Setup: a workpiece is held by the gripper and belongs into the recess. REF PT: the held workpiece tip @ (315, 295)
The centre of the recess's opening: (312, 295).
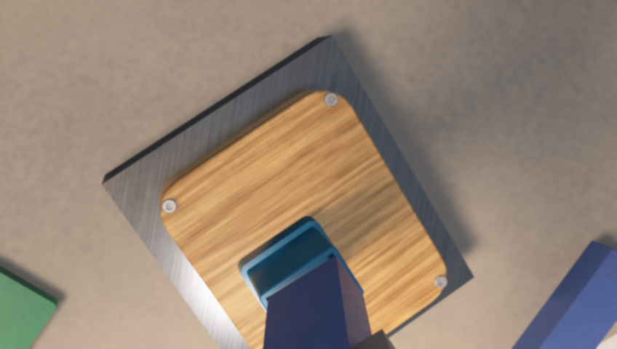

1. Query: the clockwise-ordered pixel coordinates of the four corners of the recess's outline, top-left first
(265, 298), (332, 252), (358, 293), (293, 338)
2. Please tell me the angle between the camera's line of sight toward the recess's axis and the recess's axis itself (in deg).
23°
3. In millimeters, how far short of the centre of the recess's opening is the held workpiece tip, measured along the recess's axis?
4.9 mm
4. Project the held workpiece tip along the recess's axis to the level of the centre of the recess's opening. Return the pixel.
(312, 290)
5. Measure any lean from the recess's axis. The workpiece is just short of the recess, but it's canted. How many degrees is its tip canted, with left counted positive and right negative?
-12°
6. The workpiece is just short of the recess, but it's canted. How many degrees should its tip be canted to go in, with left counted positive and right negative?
+12°
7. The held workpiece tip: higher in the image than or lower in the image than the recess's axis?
higher
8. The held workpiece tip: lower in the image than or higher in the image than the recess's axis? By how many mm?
higher, 1.6 mm
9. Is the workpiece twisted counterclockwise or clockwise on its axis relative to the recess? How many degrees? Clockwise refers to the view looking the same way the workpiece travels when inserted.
counterclockwise, 1°
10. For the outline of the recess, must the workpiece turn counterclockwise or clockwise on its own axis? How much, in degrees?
clockwise, 1°
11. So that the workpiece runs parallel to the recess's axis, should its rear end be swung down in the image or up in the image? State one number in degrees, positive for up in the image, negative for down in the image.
5
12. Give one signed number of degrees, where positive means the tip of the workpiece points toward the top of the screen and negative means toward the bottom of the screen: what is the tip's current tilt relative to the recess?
5
